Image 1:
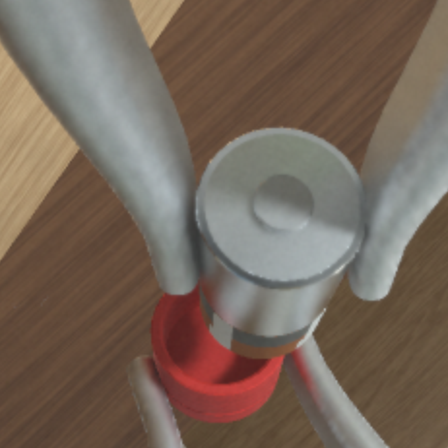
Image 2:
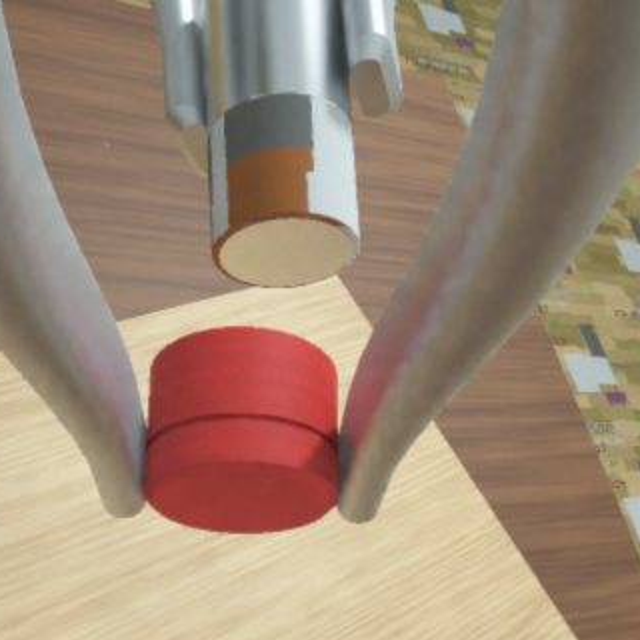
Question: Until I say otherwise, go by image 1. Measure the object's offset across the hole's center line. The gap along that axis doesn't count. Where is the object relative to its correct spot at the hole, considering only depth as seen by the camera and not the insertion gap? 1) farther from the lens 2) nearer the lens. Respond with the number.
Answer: 2
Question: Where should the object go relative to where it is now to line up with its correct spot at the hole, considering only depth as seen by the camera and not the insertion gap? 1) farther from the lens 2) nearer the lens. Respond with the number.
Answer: 1
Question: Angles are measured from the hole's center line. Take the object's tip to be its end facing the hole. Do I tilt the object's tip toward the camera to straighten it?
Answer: Yes.
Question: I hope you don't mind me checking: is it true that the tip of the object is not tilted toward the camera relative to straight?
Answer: Yes
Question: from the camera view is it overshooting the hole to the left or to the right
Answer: to the right
